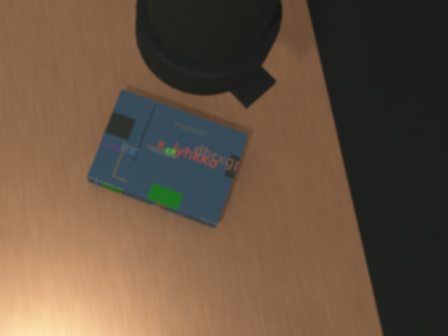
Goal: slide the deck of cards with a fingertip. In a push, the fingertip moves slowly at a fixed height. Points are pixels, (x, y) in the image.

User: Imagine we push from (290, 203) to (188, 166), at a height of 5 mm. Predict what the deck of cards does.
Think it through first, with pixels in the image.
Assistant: In the image, it goes mostly left.
The center of mass is at (167, 158).
The push's line passes through the center of mass.
Pushing left, through the center of mass, slides it with almost no turn.
Answer: It slides along with almost no turn.
